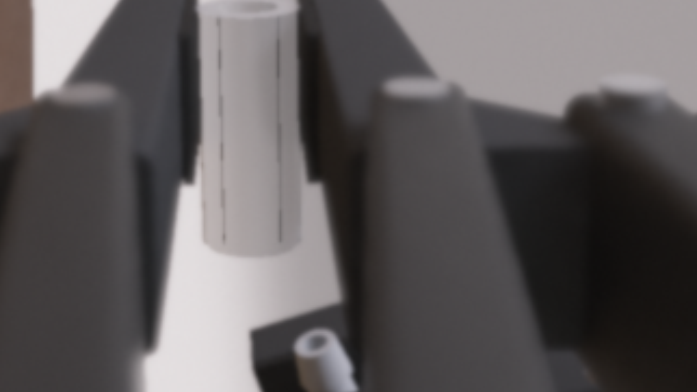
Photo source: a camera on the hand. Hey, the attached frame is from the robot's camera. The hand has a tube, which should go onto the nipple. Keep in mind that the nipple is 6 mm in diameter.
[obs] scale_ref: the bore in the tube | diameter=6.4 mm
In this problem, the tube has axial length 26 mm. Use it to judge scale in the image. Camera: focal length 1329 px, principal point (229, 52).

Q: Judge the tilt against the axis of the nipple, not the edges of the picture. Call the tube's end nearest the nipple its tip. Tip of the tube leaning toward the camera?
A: Yes
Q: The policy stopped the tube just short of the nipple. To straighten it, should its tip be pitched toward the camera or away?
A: Its tip should be pitched away from the camera.
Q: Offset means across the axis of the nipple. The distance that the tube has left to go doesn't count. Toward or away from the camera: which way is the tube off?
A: Away from the camera
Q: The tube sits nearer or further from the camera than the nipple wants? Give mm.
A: Further, 1.1 mm.
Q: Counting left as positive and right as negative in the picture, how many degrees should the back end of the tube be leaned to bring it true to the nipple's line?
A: 17°
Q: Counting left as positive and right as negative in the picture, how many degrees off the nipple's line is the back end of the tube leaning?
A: -17°
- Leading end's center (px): (252, 239)
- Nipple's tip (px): (315, 342)
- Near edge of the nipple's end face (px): (319, 354)
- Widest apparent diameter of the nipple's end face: 41 px
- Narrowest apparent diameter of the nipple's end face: 24 px
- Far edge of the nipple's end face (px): (310, 331)
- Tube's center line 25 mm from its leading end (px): (248, 18)
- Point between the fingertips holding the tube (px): (248, 53)
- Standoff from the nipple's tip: 1.48 cm
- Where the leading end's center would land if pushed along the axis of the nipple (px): (290, 345)
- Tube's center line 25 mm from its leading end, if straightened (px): (180, 40)
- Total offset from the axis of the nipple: 0.30 cm
